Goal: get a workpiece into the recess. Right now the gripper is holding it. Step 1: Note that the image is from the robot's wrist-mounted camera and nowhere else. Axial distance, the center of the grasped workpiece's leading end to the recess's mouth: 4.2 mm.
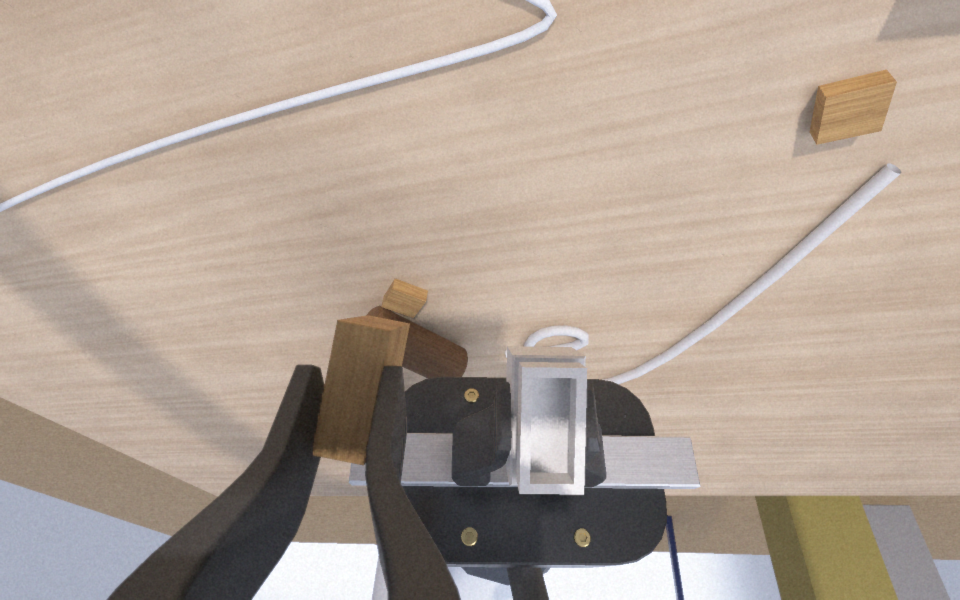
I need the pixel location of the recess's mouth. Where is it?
(553, 431)

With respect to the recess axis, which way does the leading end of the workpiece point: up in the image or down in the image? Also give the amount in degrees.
Down, 2°

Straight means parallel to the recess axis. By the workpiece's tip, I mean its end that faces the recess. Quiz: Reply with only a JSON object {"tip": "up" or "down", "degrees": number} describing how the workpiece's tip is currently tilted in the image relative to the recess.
{"tip": "down", "degrees": 2}

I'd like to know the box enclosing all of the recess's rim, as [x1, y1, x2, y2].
[529, 377, 576, 484]

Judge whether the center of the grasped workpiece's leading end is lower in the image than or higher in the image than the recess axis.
Higher

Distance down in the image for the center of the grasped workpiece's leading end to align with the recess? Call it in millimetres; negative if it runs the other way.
13.4

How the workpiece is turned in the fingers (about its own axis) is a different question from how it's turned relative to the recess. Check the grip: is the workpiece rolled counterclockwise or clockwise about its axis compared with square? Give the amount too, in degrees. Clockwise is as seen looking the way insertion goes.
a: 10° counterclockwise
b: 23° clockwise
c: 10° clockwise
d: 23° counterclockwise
c

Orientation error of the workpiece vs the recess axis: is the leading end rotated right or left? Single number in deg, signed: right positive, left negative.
1

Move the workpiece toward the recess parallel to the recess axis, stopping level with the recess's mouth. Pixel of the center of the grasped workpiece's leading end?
(382, 369)

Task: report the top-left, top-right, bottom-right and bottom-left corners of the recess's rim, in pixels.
(532, 377), (576, 378), (574, 484), (529, 483)

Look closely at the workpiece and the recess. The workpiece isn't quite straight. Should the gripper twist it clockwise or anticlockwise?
anticlockwise
